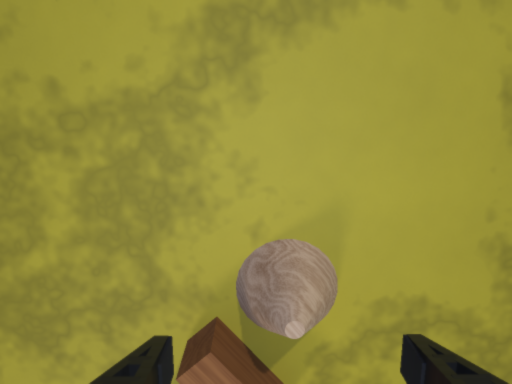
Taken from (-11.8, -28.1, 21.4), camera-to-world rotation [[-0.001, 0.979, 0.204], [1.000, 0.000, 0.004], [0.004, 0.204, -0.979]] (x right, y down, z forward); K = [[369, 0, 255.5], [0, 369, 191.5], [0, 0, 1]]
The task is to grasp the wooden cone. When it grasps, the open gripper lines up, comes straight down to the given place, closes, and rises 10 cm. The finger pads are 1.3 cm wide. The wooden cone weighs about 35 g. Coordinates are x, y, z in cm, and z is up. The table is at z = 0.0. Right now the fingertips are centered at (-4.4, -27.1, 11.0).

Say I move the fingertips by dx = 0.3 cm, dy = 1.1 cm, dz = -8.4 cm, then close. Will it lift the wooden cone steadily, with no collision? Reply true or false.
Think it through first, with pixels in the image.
Open fingertips: (226, 261) and (360, 260)
Their height above the table: 2.6 cm
Way in: clear.
Between the pads: nothing. They close 0.5 cm to the side of it.
Answer: false
